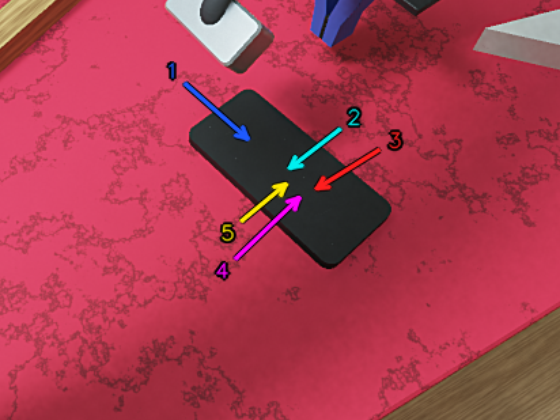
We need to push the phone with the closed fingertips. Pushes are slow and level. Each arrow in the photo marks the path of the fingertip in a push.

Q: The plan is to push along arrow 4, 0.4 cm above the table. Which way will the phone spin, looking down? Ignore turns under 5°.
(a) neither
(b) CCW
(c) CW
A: b
